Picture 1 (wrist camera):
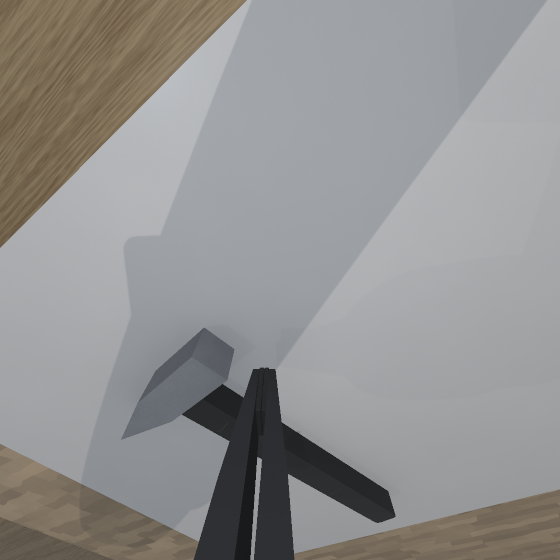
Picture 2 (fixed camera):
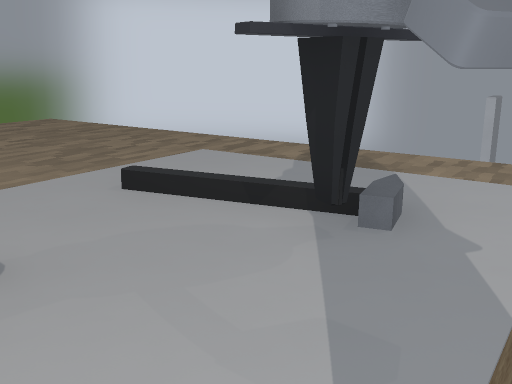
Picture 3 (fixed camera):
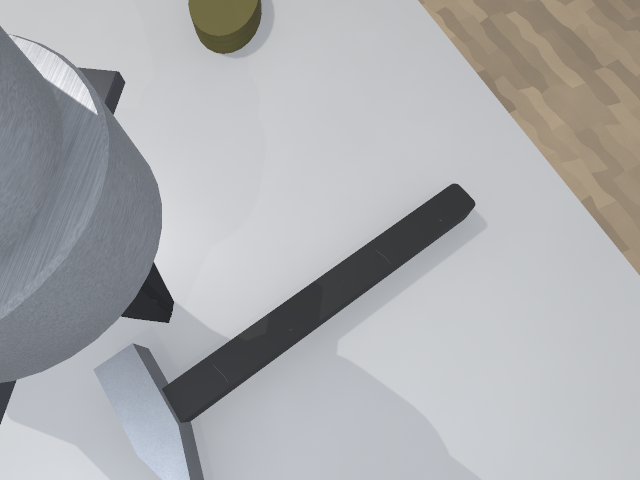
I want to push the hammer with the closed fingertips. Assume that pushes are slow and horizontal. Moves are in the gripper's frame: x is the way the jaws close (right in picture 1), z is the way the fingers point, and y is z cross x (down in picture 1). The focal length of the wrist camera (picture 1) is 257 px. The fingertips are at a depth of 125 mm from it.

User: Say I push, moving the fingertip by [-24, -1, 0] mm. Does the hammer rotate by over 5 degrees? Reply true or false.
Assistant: true
